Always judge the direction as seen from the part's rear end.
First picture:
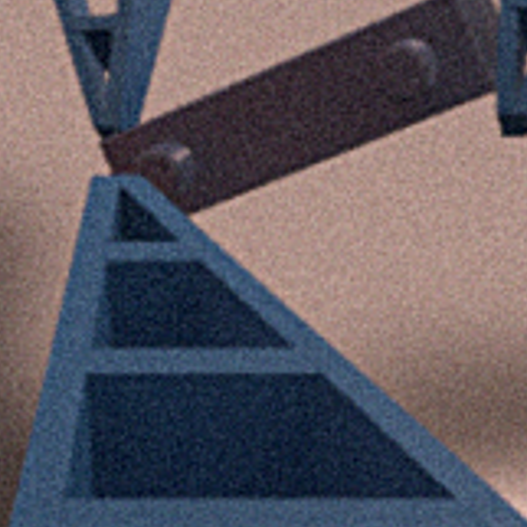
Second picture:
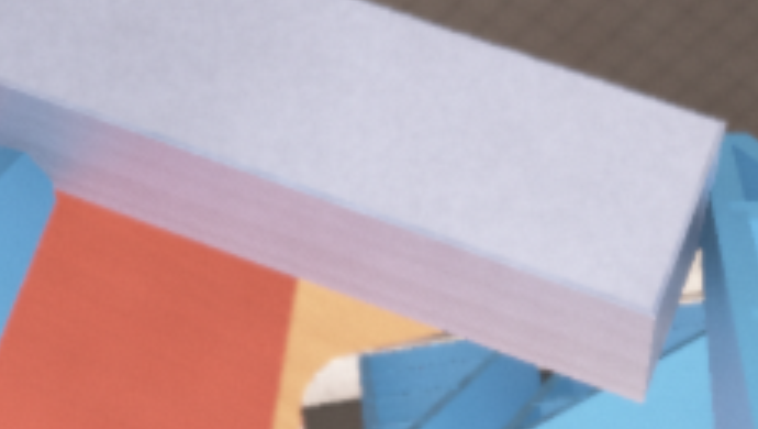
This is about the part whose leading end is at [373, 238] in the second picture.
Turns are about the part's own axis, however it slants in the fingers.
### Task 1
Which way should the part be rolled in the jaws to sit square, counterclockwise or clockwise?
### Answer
Counterclockwise
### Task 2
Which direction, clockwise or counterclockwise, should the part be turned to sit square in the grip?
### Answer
Counterclockwise
